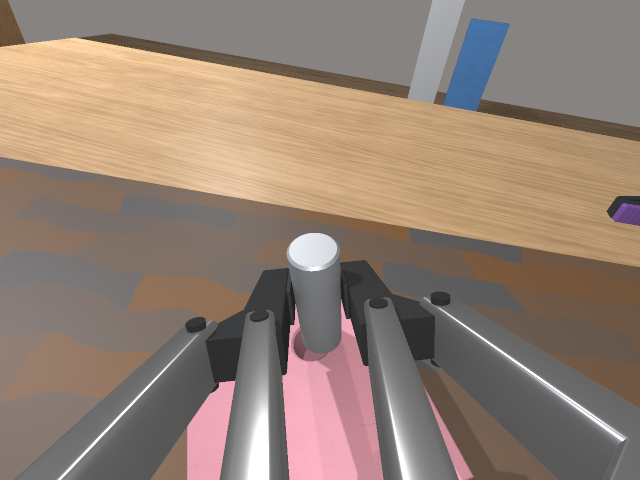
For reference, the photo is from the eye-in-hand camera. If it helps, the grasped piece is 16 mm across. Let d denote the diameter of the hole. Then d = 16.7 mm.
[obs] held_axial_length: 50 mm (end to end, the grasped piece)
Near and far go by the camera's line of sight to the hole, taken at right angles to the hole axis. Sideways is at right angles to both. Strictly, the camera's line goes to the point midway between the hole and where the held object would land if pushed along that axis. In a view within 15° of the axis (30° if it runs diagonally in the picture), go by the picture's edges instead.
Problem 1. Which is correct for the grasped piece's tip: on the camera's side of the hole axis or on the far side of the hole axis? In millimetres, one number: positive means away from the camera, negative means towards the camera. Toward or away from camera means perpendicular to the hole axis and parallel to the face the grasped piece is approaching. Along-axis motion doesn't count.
-3
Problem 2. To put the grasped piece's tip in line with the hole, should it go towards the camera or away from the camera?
Away
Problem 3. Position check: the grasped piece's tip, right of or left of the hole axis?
Right
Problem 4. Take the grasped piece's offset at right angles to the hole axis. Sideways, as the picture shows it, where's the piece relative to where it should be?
Too far right
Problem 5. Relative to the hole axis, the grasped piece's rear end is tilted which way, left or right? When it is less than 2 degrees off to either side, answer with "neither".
Right
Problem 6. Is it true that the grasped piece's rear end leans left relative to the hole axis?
No
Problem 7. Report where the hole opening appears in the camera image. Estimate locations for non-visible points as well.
(311, 340)
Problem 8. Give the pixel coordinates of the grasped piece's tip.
(321, 336)
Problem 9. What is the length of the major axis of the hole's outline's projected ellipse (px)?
41 px
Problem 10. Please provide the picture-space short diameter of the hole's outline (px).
35 px
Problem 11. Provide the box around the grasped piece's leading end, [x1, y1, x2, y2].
[304, 320, 339, 352]
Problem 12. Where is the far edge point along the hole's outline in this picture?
(304, 325)
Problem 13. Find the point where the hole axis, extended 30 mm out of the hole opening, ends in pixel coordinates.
(290, 300)
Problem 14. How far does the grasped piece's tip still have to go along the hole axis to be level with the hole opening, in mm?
4 mm
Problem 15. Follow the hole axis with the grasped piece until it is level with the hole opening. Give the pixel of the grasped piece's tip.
(324, 340)
